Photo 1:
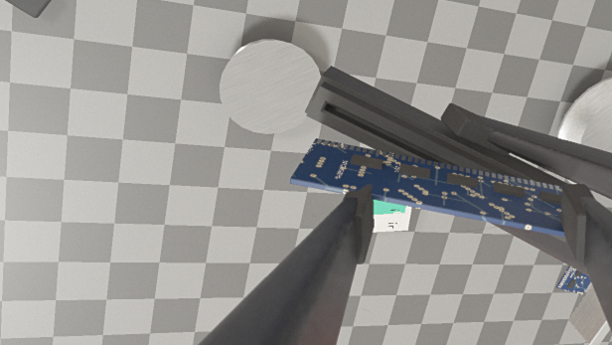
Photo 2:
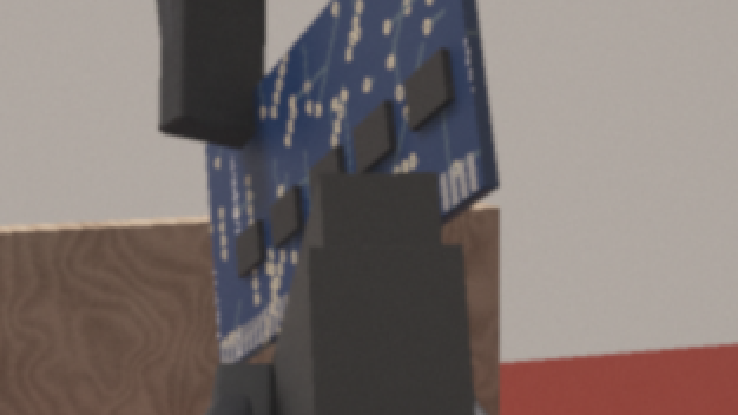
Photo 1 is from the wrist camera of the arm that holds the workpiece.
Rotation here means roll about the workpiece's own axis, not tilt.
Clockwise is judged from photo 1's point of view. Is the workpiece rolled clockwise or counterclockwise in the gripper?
Clockwise
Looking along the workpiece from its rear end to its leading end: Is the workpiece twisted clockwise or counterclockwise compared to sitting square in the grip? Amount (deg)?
12 degrees clockwise
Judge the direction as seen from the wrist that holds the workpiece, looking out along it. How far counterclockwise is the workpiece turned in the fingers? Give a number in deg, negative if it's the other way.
-12
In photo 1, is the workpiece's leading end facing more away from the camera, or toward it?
Away
